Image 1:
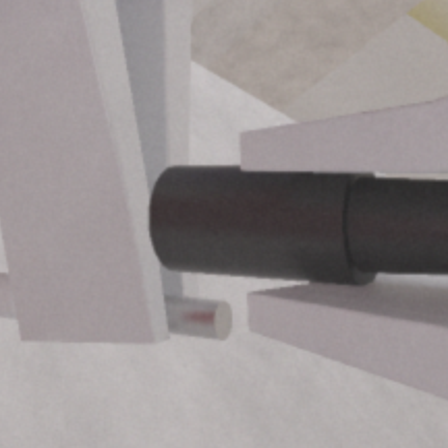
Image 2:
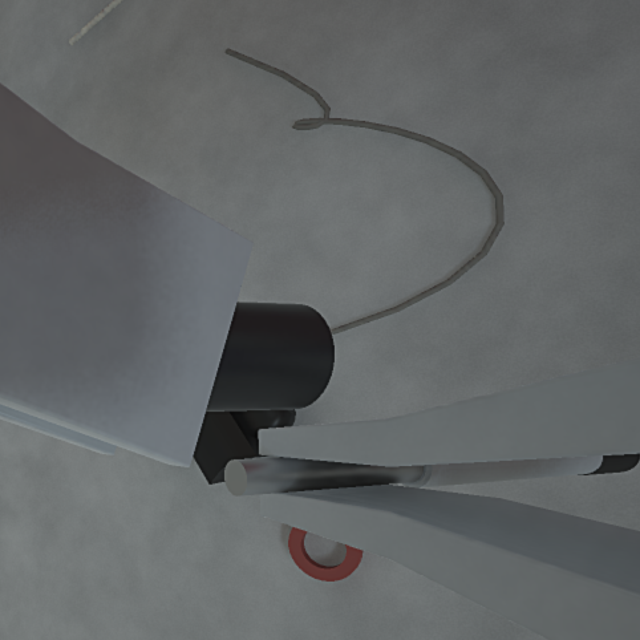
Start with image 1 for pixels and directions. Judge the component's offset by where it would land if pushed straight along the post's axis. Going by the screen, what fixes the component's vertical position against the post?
Bring it lower

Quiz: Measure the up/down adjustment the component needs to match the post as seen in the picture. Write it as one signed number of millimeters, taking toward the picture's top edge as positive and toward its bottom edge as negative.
-12.5 mm

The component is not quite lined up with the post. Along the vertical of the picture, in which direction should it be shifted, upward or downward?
Downward

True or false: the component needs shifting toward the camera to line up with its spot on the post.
False

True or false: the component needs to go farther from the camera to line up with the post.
True
